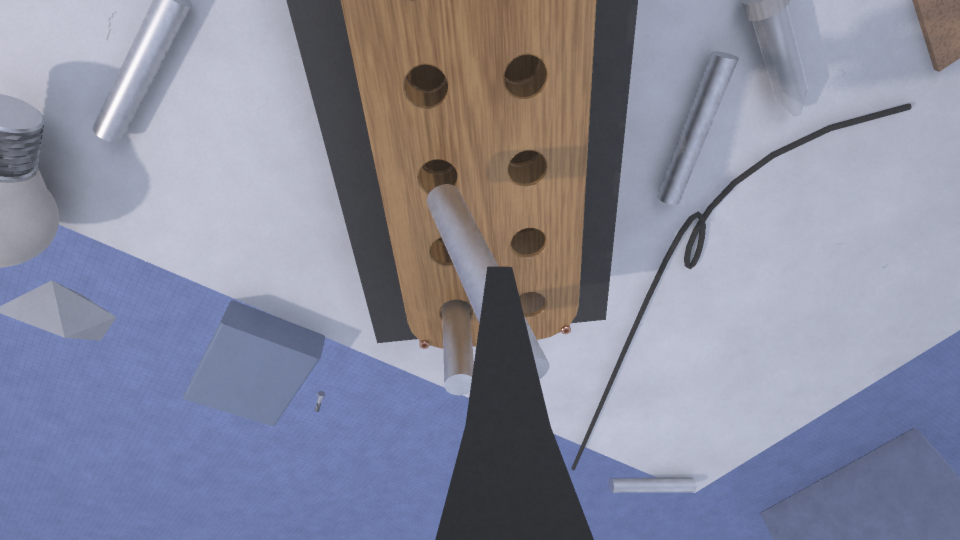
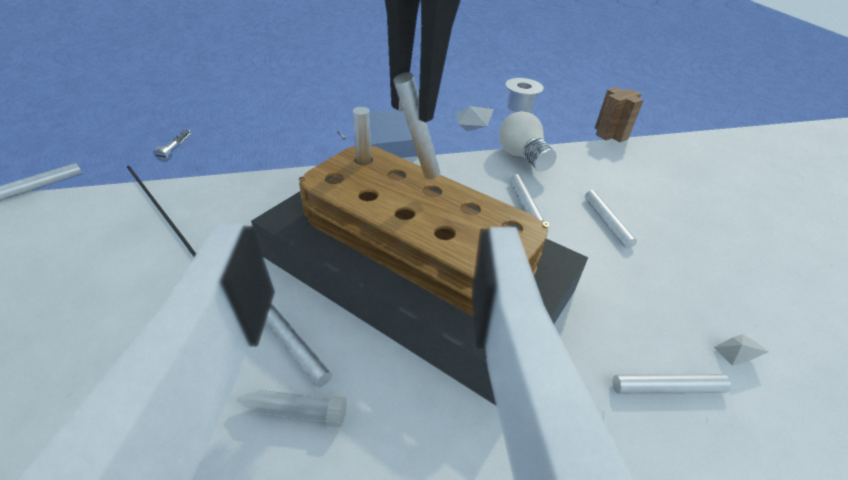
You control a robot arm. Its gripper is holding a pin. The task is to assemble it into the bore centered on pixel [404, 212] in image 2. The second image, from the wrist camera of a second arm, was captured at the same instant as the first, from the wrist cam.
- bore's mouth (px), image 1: (527, 169)
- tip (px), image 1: (443, 198)
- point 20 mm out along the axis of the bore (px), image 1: (536, 196)
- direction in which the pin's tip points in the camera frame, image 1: [-0.32, -0.69, 0.65]
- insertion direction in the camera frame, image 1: [-0.07, -0.61, 0.79]
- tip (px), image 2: (432, 173)
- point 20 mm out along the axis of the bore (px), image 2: (405, 188)
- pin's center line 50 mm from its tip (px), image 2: (413, 111)
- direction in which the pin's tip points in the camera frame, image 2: [0.23, 0.64, 0.73]
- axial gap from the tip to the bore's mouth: 16 mm
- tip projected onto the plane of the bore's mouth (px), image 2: (430, 192)
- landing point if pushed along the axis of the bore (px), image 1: (442, 177)
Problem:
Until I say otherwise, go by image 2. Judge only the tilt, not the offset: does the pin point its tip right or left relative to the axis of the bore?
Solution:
right
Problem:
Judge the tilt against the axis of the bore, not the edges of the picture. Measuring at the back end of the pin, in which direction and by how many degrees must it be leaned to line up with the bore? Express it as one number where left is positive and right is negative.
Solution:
-16.4°
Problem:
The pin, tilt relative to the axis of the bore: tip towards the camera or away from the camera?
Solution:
away
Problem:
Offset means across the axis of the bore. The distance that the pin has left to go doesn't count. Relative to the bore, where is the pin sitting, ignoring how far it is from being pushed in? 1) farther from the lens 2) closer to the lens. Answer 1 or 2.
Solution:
1
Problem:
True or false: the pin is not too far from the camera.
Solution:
False
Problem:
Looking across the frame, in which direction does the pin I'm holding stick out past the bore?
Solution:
To the right.
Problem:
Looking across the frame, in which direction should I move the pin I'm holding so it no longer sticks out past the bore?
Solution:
To the left.
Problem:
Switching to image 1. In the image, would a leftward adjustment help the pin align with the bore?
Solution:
No
